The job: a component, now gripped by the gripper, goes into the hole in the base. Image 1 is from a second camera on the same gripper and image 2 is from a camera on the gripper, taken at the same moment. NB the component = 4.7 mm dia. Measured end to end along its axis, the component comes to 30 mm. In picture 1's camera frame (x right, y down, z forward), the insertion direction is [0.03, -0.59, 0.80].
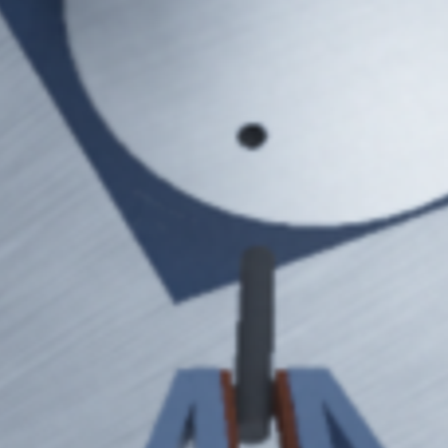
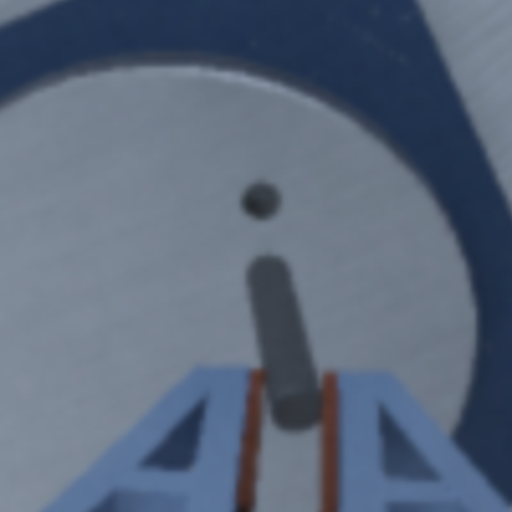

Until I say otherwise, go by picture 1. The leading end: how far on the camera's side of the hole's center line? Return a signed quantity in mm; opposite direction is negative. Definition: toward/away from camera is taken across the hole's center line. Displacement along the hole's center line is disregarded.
-1.9

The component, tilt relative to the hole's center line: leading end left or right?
Right

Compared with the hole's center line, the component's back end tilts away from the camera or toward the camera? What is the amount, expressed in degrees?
0°
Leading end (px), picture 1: (258, 257)
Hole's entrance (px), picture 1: (252, 136)
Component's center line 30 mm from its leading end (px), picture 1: (250, 431)
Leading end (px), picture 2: (267, 273)
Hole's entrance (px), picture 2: (261, 201)
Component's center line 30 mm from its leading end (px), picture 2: (297, 409)
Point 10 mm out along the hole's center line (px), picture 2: (260, 232)
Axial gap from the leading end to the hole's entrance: 26.1 mm
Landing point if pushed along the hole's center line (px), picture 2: (269, 185)
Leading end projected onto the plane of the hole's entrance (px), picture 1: (246, 147)

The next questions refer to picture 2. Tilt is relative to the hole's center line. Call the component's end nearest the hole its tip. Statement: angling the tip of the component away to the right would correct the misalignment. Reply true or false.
true

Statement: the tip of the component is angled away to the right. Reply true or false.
false
